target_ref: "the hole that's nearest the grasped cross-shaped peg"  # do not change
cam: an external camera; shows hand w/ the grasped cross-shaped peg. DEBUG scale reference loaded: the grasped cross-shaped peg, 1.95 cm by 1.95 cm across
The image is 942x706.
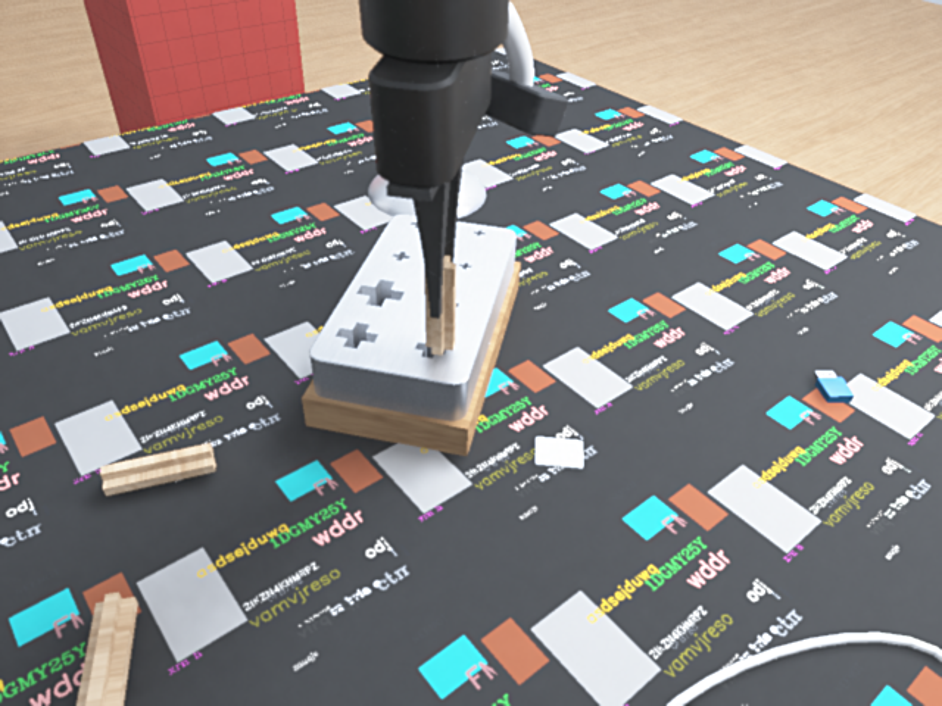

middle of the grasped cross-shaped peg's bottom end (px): (440, 345)
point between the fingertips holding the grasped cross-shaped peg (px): (442, 301)
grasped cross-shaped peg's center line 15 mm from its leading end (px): (440, 328)
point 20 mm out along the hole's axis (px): (430, 324)
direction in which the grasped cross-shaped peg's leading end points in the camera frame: [-0.02, 0.76, 0.65]
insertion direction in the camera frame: [-0.04, 0.77, 0.63]
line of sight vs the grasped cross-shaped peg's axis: 50°
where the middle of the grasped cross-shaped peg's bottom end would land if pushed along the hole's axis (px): (440, 349)
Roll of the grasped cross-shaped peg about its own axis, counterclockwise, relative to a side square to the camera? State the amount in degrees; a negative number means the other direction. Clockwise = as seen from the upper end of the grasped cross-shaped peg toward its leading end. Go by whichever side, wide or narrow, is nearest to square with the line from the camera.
-15
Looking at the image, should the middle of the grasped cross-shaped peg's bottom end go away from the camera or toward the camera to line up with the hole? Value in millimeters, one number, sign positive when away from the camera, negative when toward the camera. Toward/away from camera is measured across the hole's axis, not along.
+1.9
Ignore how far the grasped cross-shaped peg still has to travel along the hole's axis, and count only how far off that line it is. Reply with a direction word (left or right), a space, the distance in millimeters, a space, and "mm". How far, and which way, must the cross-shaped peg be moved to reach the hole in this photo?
left 6.5 mm
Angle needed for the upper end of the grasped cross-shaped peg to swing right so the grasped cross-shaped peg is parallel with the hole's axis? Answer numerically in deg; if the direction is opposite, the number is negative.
+1
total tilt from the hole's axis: 1°
